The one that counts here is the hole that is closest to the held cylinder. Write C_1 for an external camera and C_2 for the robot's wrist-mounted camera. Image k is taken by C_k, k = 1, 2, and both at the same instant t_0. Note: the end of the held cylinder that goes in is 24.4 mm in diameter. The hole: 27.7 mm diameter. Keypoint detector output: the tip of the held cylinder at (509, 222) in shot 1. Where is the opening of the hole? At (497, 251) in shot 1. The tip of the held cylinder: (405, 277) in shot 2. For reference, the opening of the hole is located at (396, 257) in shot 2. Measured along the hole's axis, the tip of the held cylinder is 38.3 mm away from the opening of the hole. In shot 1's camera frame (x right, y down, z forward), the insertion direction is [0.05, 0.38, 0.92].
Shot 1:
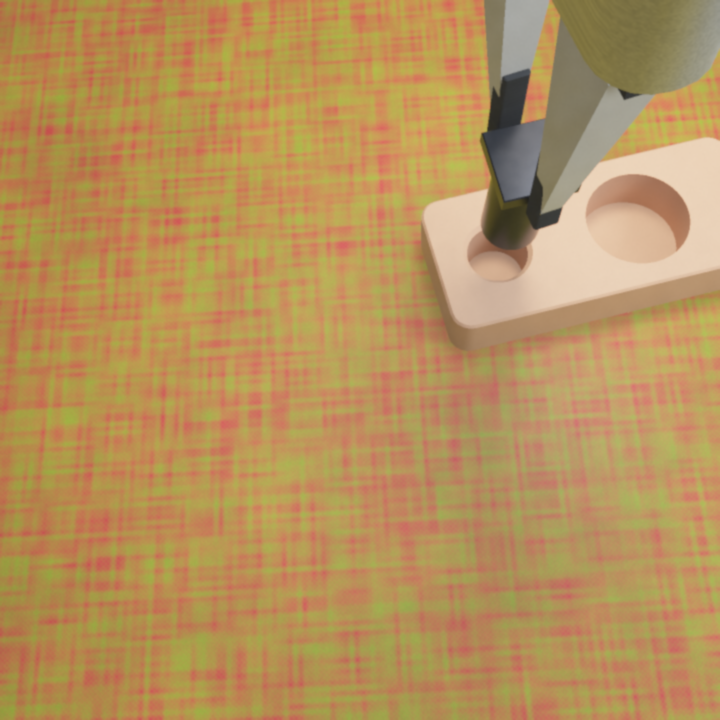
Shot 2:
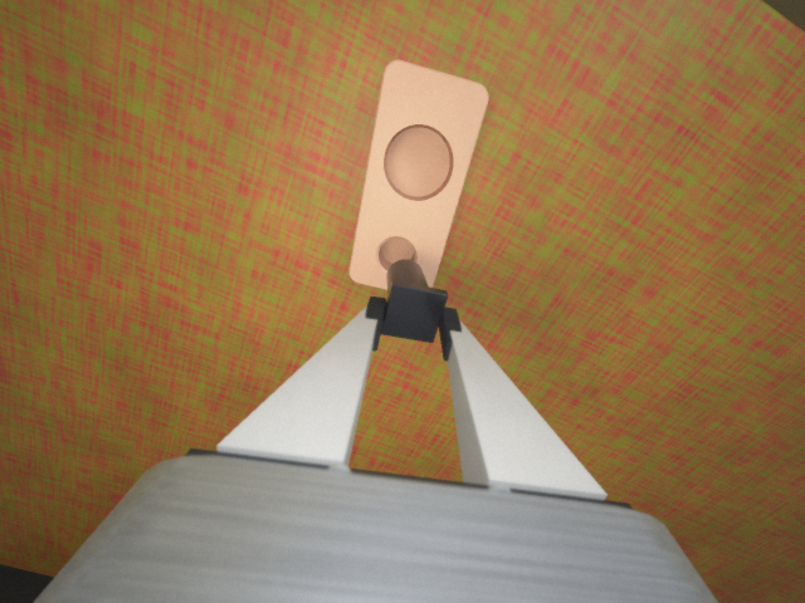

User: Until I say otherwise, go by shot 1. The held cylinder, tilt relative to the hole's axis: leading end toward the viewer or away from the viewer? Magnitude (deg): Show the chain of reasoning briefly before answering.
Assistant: If it were straight, the held cylinder would be seen about 31° from end-on
It's seen about 26° from end-on
Its tail end leans 31 - 26 = 5° toward the viewer, so its leading end points away from the viewer
So: 5 deg away
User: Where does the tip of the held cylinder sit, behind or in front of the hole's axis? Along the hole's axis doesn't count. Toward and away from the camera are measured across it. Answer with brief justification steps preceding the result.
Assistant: Shot 1: leading end at (509, 222), hole at (497, 251)
Shot 2: leading end at (405, 277), hole at (396, 257)
Let g be the gap along the axis, d the offset away from shot 1's camera, and s the offset to the right in shot 1
s ≈ 3.0 mm
In shot 1 it looks 12.3 mm out along the axis: 0.49 g + 0.87 d - 0.01 s = 12.3
In shot 2 it looks 11.8 mm out along the axis: 0.29 g - 0.47 d - 0.84 s = 11.8
Solving: g = 37.8 mm, d = -7.1 mm
So: In front
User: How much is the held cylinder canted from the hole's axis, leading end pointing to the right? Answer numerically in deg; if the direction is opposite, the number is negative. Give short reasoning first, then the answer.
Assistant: Leading end at (509, 222)
50 mm back along its center line: (529, 164)
If it were straight, that would be at (523, 152)
The difference has a component of 7.9 px to the right
At about 2.78 px/mm, that's 7.9 / 2.78 = 2.8 mm
Its tail end leans asin(2.8 / 50) = 3° that way, so its leading end points to the left
So: -3
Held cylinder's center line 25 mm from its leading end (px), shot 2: (408, 292)
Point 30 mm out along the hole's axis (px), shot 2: (394, 269)
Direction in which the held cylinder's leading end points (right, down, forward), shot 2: [-0.08, -0.44, 0.89]
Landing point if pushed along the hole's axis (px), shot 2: (406, 260)
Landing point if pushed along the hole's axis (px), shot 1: (501, 266)
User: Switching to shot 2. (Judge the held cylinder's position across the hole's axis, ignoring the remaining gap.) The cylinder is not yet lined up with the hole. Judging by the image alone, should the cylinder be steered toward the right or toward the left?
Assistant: Toward the left
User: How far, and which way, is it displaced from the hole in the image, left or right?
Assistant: 7.7 mm right
